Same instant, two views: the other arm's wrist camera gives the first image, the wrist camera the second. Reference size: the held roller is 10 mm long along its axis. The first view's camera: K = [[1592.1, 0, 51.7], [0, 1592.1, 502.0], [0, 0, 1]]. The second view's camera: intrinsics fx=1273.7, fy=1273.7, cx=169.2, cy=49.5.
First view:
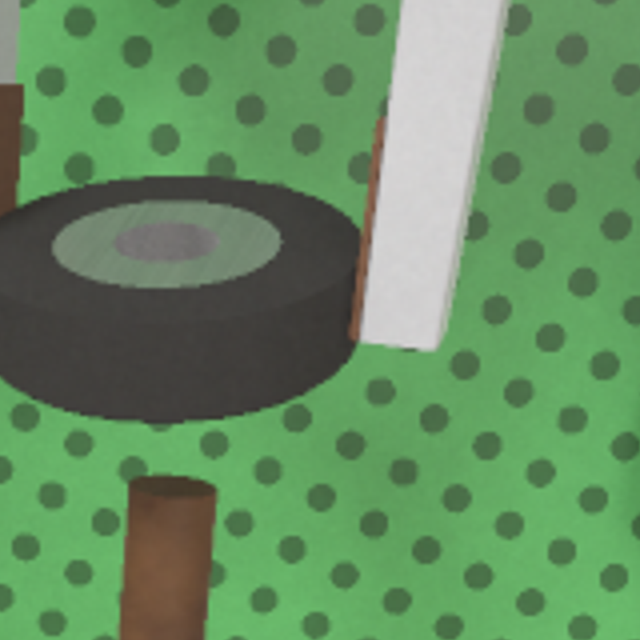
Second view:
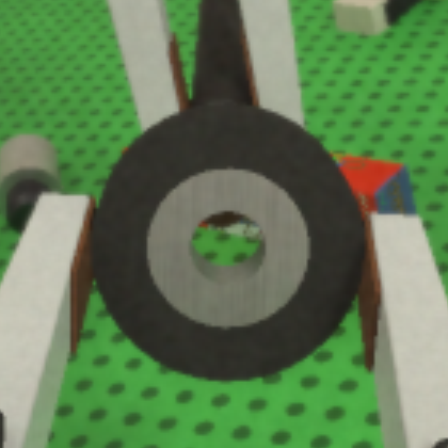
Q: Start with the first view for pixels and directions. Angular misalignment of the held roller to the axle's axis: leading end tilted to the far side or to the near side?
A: Far side
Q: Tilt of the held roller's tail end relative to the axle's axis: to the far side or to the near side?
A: Near side
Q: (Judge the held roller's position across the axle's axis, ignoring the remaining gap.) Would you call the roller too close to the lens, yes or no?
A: Yes
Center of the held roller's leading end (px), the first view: (168, 338)
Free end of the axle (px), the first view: (173, 486)
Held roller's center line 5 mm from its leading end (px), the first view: (167, 289)
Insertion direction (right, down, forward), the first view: [-0.05, 0.96, 0.27]
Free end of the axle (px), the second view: (220, 201)
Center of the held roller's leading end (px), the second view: (226, 230)
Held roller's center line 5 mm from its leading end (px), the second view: (226, 239)
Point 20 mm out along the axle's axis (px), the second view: (218, 274)
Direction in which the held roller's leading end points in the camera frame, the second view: [0.02, -0.09, 1.00]
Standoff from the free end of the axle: 15 mm
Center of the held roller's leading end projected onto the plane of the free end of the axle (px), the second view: (226, 178)
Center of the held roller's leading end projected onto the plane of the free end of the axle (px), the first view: (156, 494)
